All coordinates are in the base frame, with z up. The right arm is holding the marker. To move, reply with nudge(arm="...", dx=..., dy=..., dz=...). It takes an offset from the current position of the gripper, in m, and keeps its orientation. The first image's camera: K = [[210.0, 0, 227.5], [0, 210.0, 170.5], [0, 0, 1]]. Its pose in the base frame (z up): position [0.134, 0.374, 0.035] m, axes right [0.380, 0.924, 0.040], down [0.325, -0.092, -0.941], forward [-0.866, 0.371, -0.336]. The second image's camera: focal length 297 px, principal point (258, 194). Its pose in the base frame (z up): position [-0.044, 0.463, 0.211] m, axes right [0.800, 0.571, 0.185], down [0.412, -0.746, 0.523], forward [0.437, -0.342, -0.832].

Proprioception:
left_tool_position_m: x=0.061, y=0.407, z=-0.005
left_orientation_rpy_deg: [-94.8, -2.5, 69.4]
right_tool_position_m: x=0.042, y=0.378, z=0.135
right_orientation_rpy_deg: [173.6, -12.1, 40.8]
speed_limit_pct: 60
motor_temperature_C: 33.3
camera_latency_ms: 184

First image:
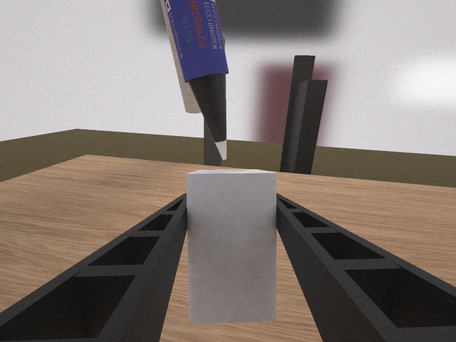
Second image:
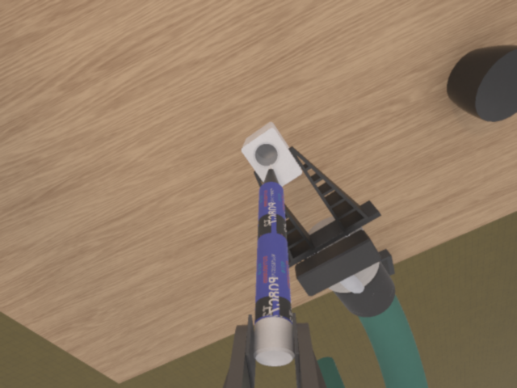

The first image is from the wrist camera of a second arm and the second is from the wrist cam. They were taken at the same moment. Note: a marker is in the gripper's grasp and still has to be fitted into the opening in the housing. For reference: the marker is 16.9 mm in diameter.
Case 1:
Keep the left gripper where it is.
nudge(arm="left", dx=0.000, dy=0.000, dz=0.000)
